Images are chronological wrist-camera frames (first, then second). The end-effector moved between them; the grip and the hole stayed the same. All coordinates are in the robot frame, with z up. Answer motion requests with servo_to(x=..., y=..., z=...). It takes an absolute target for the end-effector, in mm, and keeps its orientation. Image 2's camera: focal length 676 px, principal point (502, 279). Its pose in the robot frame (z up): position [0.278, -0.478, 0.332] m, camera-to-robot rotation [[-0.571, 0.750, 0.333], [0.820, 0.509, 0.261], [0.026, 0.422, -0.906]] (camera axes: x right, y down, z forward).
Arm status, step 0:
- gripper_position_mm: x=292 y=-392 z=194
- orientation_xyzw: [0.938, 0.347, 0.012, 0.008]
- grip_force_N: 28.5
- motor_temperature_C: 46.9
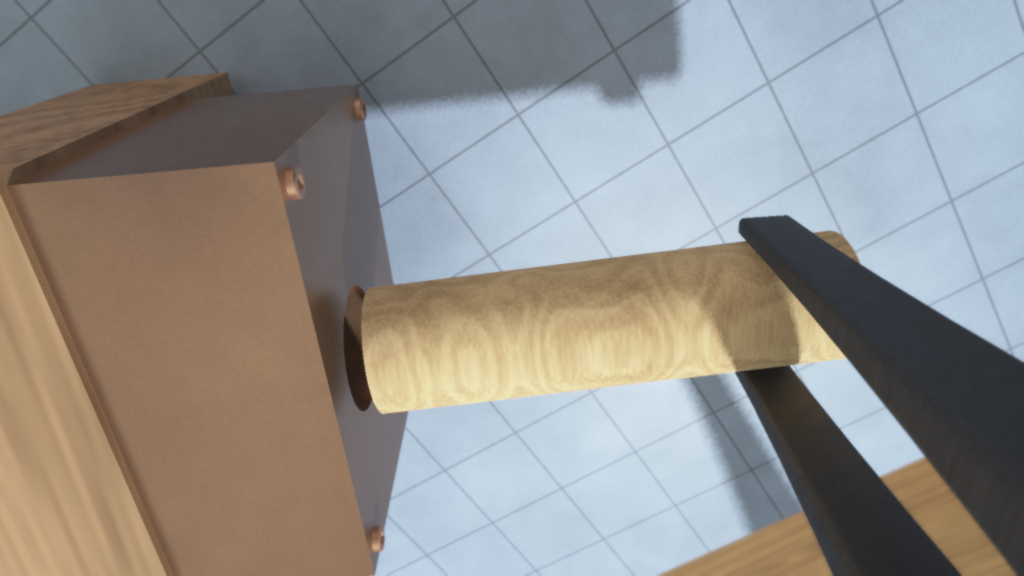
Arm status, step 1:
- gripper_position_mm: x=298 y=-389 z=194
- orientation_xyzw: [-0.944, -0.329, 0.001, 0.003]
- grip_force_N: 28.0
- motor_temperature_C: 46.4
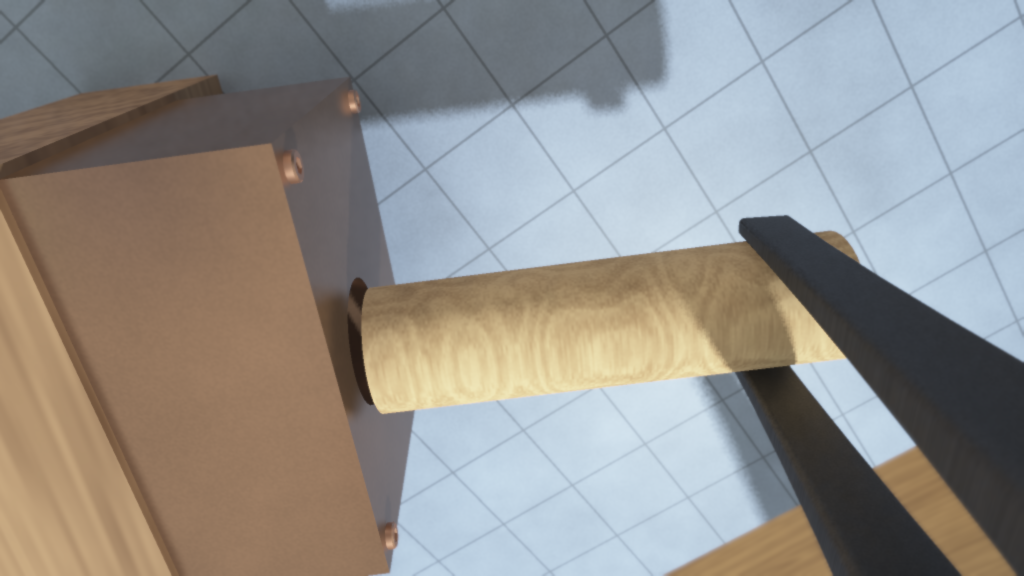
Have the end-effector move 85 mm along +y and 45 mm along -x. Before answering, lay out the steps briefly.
Now at x=298 y=-389 z=194
Move by x=-45 y=85 z=0
x: 298 - 45 = 253
y: -389 + 85 = -304
z: 194 + 0 = 194
=> servo_to(x=253, y=-304, z=194)
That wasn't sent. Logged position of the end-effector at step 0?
x=292 y=-392 z=194
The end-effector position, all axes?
x=298 y=-389 z=194
